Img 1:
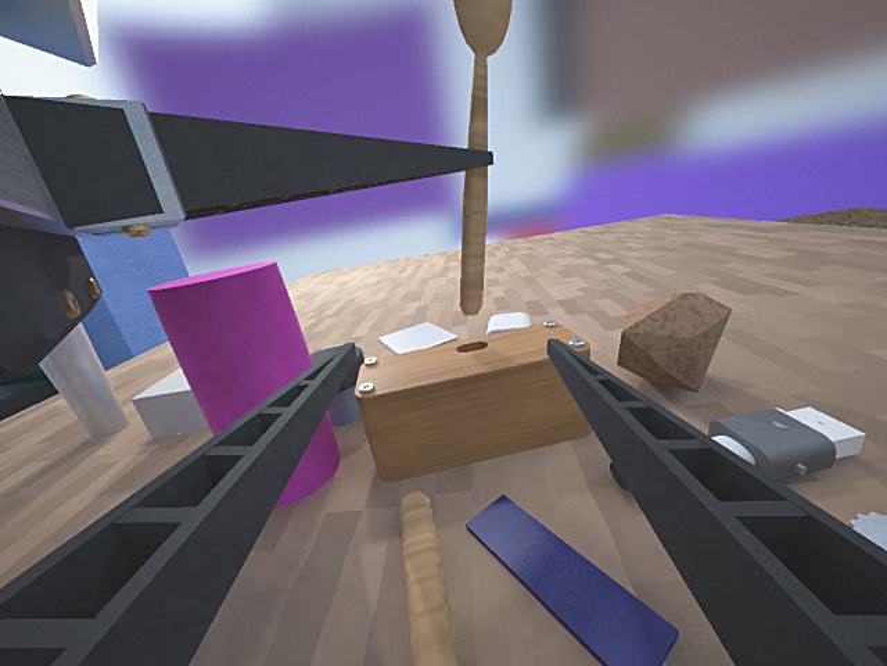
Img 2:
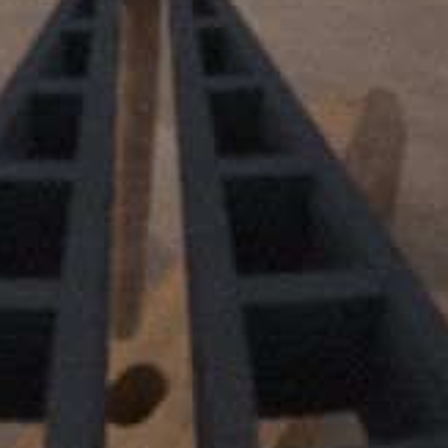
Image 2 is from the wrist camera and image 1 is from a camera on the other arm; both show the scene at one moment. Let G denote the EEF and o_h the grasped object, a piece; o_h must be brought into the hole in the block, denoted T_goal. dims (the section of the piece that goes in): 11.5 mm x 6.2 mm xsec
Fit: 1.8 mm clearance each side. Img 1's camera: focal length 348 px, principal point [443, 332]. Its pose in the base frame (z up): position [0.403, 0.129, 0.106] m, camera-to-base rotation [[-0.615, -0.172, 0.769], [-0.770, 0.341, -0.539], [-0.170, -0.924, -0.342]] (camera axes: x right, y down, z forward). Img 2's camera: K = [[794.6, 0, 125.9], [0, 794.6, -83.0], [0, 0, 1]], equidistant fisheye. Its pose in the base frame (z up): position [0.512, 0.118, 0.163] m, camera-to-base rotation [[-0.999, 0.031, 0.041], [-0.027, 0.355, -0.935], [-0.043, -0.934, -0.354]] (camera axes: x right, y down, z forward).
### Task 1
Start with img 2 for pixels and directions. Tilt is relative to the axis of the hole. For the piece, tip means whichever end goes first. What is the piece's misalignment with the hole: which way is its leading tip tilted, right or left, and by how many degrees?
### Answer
Left, 6 degrees
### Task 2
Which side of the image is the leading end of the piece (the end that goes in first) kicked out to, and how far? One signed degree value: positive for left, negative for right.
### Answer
6°
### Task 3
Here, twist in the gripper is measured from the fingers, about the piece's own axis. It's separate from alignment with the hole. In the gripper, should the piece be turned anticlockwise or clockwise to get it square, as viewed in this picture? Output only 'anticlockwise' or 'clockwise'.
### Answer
anticlockwise
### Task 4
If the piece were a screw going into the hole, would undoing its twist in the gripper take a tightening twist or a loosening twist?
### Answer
It would take a loosening twist of 6 degrees.
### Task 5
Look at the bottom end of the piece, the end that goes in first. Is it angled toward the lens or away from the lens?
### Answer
toward
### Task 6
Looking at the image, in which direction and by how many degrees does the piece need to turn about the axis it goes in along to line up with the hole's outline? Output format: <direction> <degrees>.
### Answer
clockwise 26
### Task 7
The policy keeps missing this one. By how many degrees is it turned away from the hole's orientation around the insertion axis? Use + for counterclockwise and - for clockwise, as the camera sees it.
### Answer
26°
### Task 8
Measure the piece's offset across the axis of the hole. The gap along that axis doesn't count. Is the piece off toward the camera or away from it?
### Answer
away
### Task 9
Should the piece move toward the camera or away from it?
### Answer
toward
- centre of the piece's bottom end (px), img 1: [470, 314]
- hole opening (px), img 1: [472, 346]
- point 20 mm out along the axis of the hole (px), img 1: [465, 305]
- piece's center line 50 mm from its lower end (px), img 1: [475, 197]
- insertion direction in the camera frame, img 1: [0.17, 0.92, 0.34]
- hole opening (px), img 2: [134, 394]
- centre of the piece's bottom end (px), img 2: [122, 329]
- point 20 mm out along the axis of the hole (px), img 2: [130, 324]
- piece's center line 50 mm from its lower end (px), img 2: [138, 54]
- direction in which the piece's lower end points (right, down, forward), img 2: [-0.05, 0.98, 0.20]
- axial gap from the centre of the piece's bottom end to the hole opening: 14.6 mm
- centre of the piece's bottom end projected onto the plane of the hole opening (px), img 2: [126, 378]
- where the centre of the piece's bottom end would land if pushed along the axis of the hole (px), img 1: [475, 343]
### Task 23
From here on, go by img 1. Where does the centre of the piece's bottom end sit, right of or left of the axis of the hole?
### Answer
right
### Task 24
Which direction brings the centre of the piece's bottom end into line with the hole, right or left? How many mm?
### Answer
left, 1.7 mm
